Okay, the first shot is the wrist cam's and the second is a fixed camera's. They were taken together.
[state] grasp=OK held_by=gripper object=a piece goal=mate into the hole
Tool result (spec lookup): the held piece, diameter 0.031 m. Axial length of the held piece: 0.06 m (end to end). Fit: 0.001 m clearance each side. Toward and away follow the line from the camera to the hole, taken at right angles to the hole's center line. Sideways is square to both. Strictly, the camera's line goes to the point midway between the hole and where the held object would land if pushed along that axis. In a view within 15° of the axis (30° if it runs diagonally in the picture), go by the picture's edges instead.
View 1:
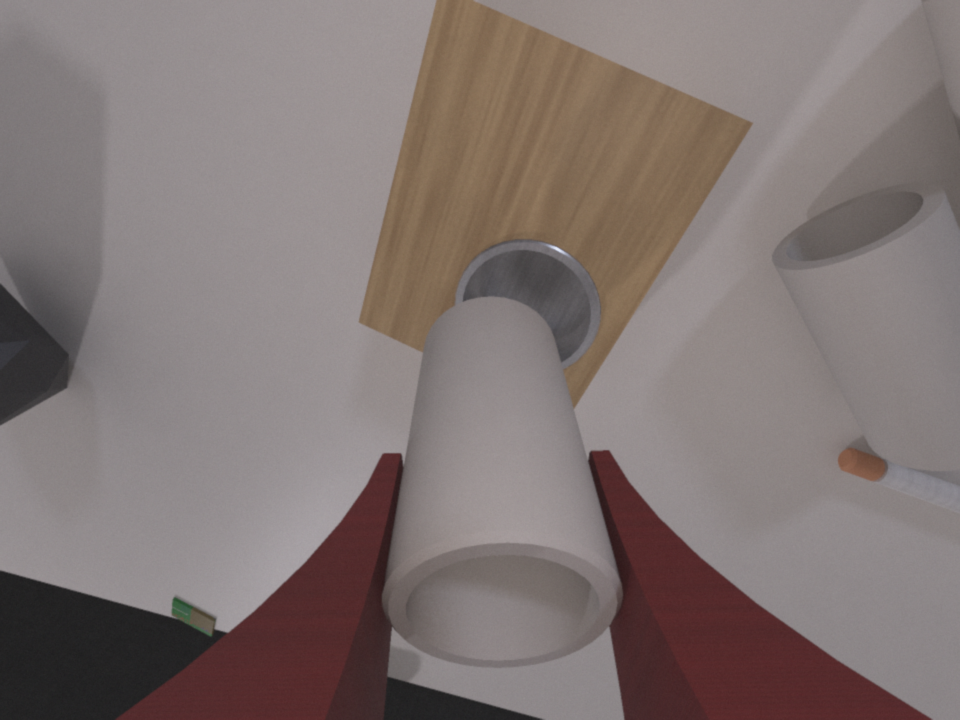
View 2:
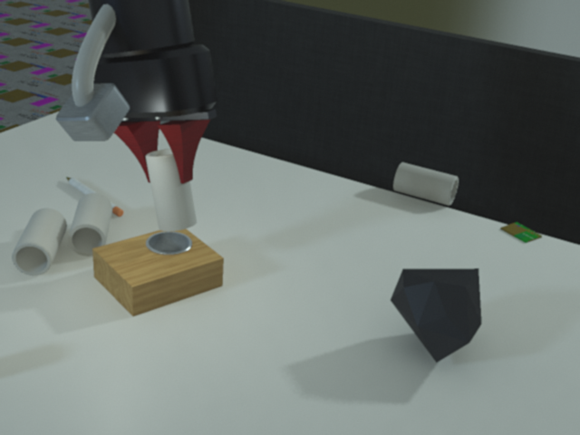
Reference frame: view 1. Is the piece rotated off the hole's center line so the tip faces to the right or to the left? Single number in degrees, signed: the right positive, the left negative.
-15.7
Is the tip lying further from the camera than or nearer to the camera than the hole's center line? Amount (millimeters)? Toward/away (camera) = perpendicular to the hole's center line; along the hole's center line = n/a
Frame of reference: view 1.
6 mm further
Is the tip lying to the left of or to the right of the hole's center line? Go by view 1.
left
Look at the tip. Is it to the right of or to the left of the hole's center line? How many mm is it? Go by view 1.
3 mm left
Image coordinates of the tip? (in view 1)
(489, 356)
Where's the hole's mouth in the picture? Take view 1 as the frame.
(524, 313)
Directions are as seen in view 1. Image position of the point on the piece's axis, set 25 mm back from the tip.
(493, 428)
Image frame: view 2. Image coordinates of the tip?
(177, 225)
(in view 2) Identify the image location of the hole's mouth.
(169, 242)
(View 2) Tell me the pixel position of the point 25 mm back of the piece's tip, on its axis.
(172, 195)
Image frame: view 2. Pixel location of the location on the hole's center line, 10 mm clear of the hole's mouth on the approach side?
(169, 231)
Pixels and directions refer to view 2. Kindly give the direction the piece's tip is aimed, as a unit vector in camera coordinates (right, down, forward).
[0.12, 0.95, 0.28]
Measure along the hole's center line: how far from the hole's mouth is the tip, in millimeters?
16 mm
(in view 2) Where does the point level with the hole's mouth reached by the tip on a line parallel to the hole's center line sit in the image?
(177, 241)
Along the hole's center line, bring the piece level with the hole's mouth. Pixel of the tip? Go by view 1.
(504, 328)
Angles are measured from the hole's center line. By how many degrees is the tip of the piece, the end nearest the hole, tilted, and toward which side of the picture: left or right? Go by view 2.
10.0° to the right
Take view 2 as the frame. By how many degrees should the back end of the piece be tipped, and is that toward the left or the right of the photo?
10.0°, toward the right.
